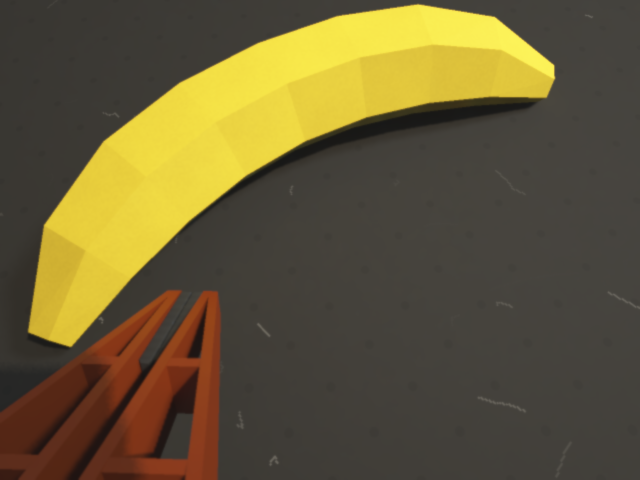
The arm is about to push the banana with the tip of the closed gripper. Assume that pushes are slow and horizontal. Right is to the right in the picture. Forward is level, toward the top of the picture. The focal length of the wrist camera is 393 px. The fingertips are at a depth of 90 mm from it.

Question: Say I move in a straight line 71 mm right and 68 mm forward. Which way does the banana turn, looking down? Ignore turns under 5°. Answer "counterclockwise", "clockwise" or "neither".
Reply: counterclockwise
